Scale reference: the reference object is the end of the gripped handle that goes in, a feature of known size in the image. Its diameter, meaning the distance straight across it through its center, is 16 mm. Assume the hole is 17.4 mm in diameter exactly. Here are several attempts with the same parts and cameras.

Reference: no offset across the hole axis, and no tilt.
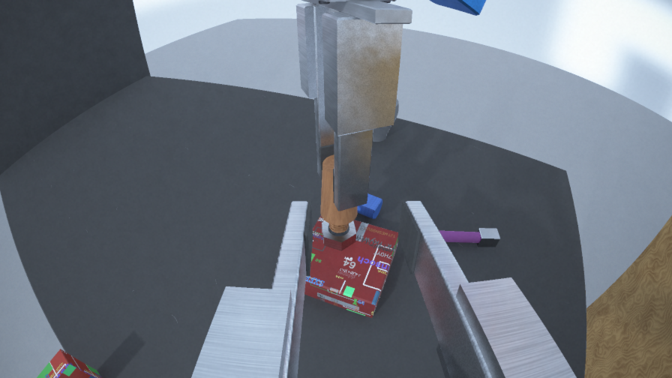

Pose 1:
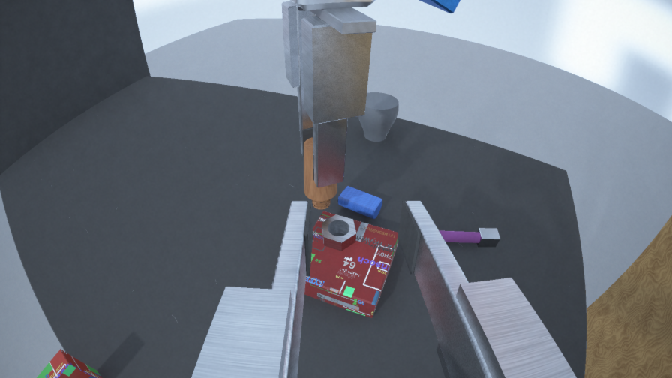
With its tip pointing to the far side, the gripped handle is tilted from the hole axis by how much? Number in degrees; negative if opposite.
0
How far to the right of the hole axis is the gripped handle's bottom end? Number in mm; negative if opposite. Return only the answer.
-14
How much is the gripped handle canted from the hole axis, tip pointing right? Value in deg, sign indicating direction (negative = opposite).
0
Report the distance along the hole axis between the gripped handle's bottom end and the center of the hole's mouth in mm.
0 mm

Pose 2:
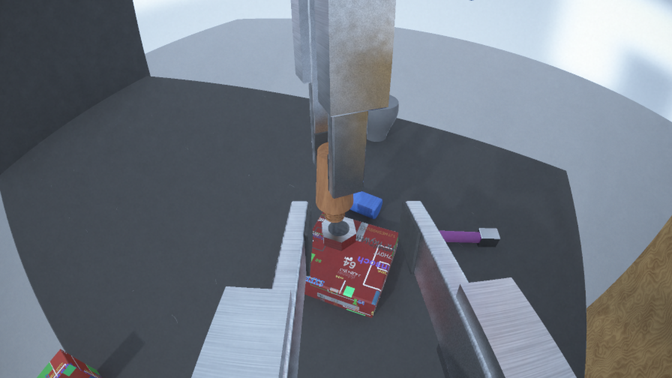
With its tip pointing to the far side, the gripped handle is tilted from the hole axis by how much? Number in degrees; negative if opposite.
0
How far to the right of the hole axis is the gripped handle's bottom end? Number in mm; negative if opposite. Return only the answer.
-3
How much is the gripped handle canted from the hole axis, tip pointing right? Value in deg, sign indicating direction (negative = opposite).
0
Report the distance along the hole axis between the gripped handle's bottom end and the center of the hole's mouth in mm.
12 mm
